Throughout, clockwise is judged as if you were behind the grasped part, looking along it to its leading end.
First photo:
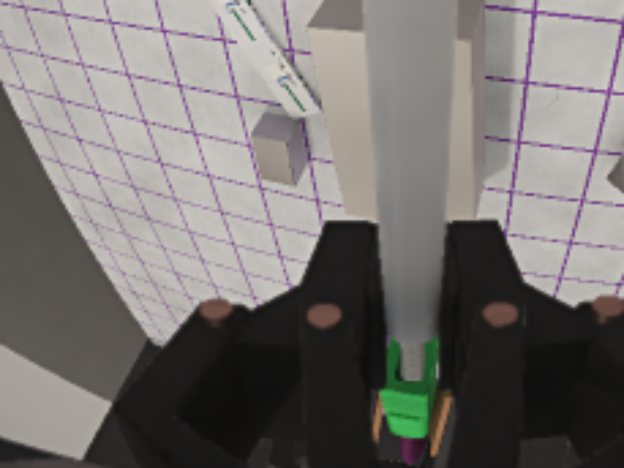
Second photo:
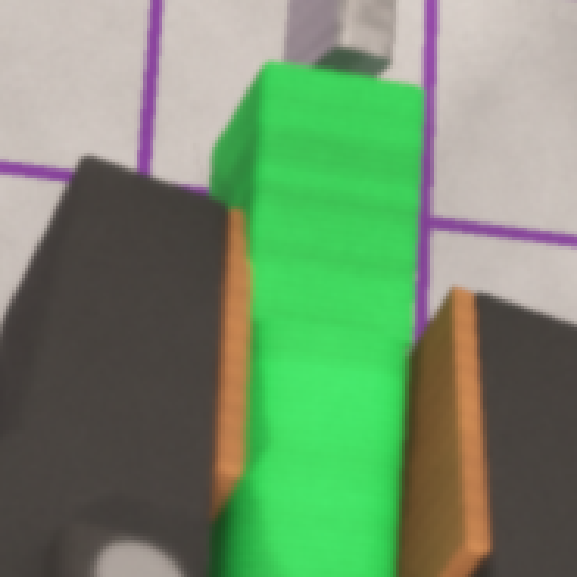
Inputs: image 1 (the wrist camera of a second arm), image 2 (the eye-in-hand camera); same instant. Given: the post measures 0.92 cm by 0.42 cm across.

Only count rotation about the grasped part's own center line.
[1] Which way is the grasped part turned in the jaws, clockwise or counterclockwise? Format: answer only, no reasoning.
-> counterclockwise
